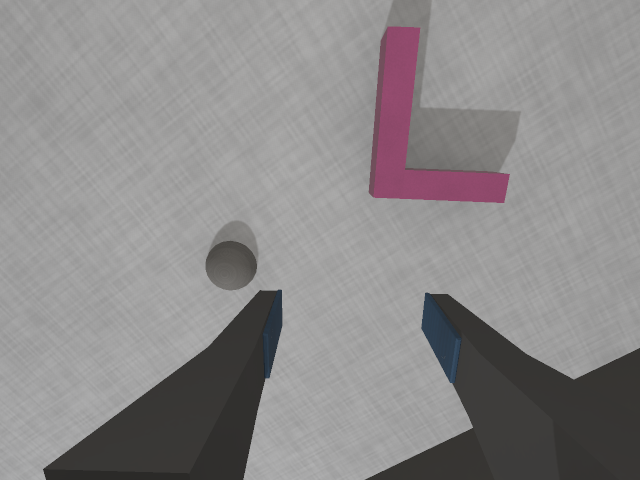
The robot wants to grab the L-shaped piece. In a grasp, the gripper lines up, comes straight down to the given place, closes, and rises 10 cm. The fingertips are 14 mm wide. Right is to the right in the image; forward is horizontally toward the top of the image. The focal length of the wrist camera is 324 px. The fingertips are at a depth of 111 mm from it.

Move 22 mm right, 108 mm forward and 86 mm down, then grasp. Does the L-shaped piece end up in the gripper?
Yes.
